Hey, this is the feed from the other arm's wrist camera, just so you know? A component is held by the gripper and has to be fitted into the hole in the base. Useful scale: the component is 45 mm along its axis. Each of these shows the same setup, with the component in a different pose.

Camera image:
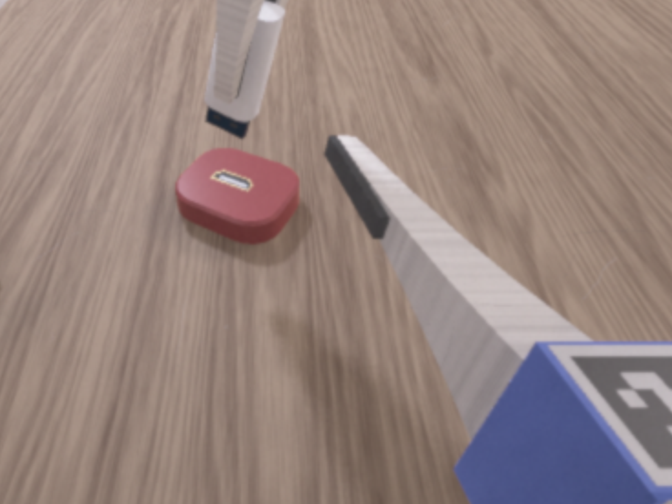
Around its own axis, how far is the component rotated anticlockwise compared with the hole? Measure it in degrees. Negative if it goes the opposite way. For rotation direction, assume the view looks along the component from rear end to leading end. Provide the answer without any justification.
+1

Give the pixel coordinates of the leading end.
[226, 127]

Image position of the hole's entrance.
[232, 179]

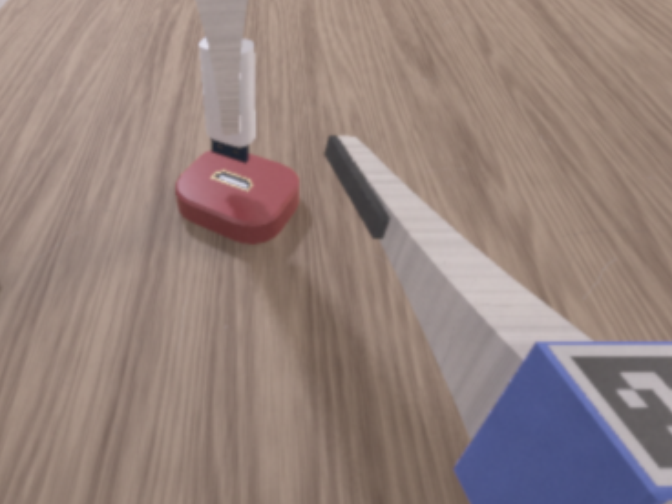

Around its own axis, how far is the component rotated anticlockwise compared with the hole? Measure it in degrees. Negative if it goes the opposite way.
0

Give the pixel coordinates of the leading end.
[231, 155]

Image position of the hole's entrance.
[232, 179]

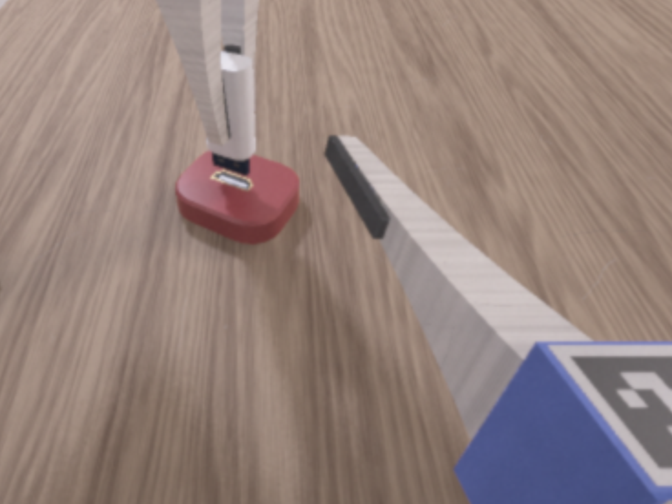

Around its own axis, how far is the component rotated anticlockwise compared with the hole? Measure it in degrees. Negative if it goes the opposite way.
0

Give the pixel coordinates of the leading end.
[232, 168]

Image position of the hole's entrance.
[232, 179]

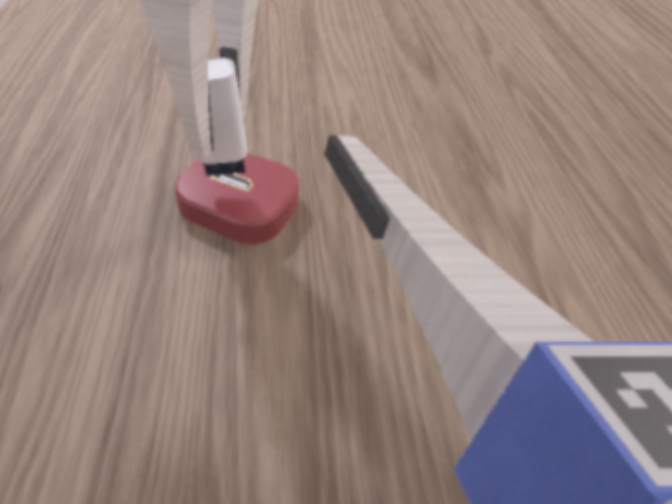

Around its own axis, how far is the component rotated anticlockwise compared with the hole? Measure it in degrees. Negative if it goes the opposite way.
+30

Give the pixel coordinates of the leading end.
[225, 170]

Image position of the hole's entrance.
[232, 179]

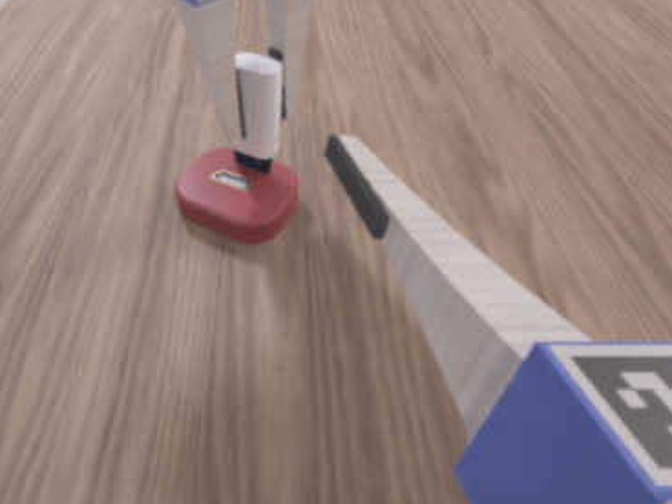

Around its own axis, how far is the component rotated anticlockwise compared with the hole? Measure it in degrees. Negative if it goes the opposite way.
0

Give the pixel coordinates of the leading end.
[253, 165]

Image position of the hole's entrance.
[232, 179]

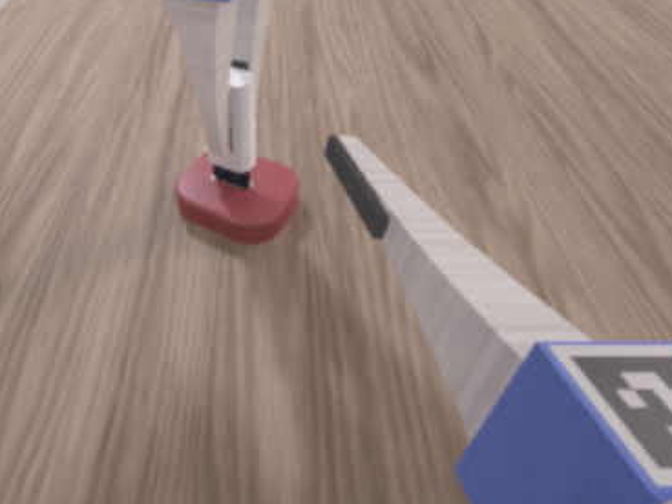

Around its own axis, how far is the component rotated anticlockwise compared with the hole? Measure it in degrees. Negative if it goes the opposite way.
0

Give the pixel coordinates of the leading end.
[232, 179]

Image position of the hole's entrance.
[232, 179]

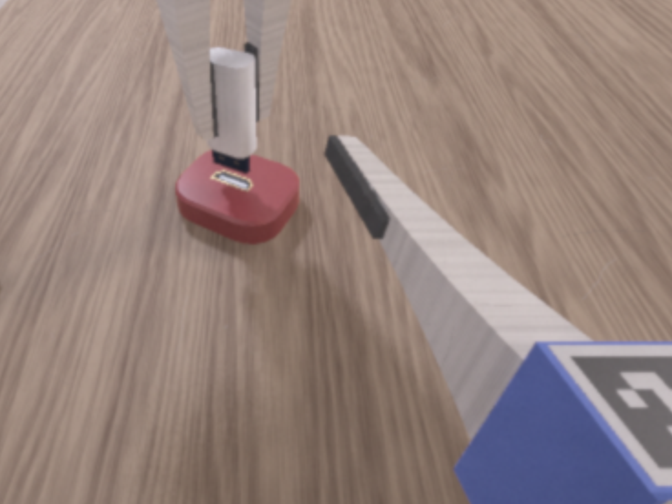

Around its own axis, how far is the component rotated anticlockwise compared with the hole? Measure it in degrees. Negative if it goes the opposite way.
0

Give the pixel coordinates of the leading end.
[232, 165]

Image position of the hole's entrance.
[232, 179]

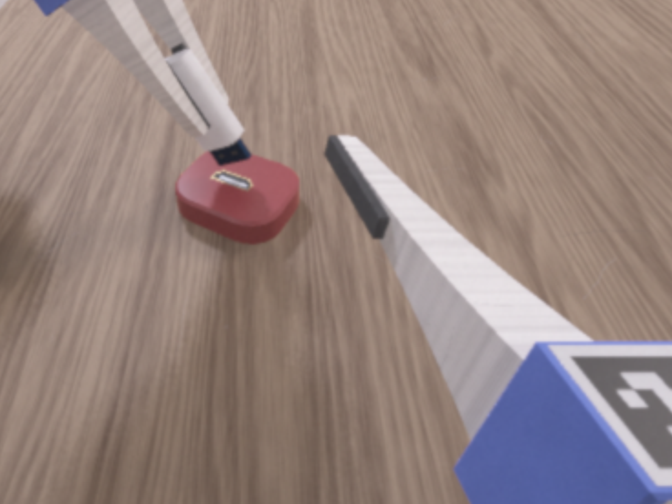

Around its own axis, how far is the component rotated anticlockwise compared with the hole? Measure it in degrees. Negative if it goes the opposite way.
+6

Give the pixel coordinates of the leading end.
[236, 159]

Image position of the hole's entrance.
[232, 179]
